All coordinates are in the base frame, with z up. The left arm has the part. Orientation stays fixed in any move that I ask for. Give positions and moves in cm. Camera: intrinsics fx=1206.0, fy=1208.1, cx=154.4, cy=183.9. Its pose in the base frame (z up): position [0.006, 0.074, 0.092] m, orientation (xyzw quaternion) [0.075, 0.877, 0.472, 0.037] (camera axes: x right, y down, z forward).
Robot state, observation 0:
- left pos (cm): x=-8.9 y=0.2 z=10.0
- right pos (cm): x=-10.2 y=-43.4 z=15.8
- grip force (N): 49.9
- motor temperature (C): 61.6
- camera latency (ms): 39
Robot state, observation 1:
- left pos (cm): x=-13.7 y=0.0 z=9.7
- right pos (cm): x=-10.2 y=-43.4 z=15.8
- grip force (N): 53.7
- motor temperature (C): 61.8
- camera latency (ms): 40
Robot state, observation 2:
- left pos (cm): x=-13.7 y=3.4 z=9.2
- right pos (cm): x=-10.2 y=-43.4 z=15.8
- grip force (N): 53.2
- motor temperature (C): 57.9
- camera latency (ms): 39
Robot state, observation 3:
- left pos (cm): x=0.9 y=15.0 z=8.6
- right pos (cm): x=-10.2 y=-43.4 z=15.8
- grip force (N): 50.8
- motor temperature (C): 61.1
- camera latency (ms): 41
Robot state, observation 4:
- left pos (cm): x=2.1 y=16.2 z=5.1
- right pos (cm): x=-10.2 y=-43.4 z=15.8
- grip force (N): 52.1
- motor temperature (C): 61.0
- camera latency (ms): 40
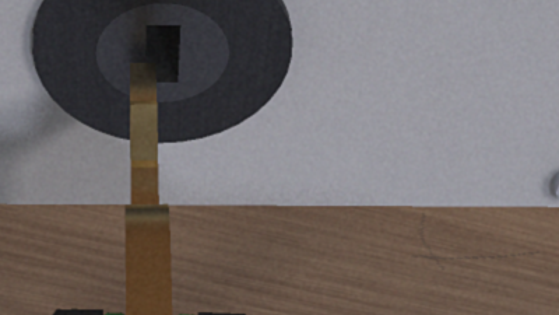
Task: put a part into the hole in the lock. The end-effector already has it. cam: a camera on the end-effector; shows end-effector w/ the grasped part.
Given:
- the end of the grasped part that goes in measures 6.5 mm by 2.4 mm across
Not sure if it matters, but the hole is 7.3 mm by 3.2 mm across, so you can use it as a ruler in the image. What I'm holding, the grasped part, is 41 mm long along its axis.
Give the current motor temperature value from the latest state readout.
61.0 C
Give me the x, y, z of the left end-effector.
x=2.1 y=16.2 z=5.1
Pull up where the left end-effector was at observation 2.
x=-13.7 y=3.4 z=9.2
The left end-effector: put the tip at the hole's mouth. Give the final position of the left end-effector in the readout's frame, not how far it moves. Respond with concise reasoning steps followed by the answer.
Now at x=2.1 y=16.2 z=5.1
Move by x=-0.2 y=0.0 z=-0.1
x: 2.1 - 0.2 = 1.9
y: 16.2 + 0.0 = 16.2
z: 5.1 - 0.1 = 5.0
So: x=1.9 y=16.2 z=5.0
